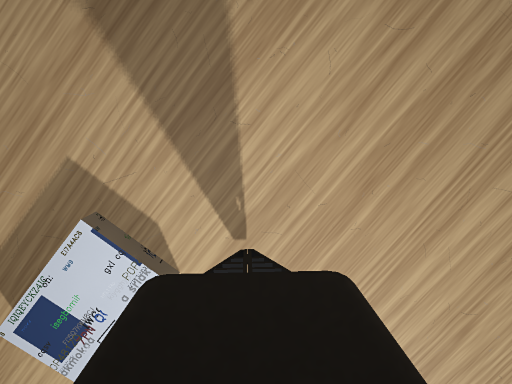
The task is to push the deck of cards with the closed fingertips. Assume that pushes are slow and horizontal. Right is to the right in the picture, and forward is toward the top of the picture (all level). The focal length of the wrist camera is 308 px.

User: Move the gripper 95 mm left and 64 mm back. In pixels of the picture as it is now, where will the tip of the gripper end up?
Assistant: (87, 362)

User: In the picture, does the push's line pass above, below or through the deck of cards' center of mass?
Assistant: Below it

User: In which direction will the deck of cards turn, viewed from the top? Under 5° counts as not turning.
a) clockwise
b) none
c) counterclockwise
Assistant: a

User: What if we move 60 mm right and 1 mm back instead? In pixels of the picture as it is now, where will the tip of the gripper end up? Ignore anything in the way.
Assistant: (353, 258)
